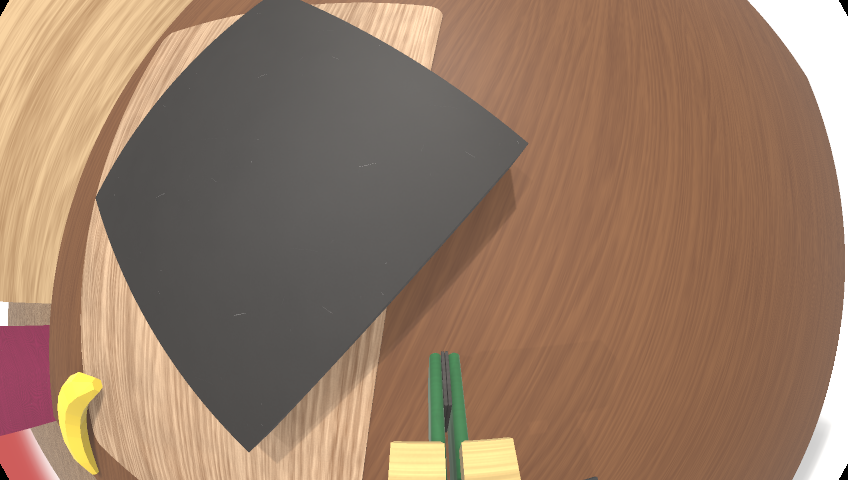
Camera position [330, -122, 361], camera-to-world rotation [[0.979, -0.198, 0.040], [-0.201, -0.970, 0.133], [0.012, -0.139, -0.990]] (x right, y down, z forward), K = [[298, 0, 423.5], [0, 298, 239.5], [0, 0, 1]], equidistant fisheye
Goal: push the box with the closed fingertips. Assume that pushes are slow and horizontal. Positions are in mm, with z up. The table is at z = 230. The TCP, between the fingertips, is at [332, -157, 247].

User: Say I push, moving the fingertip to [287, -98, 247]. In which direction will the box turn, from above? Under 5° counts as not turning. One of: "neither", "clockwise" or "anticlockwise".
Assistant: neither

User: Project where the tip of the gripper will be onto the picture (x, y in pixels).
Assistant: [305, 243]

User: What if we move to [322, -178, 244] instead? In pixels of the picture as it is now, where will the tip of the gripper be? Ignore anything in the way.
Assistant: [428, 417]

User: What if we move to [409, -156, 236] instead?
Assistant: [597, 313]

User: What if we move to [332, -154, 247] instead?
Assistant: [441, 360]

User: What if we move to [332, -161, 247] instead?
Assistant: [444, 376]
